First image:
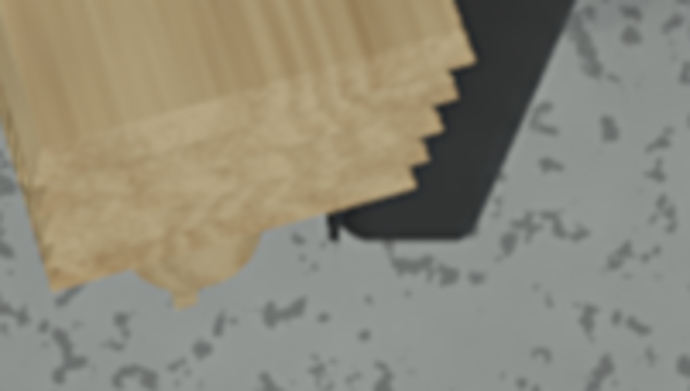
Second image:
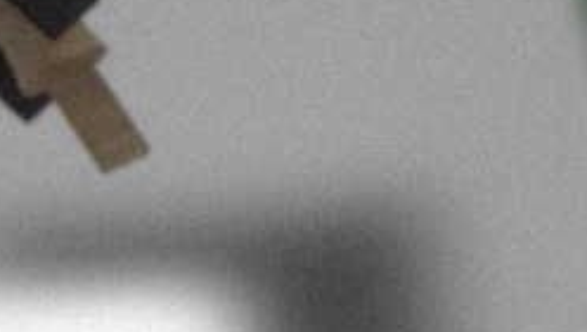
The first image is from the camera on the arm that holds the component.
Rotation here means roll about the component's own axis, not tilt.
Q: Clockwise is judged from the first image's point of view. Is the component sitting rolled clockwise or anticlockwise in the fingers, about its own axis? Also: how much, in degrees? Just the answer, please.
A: 17 deg anticlockwise
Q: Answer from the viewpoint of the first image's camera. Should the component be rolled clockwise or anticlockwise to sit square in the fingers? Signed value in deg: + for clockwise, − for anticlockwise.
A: 17
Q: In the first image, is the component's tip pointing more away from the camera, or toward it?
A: Away
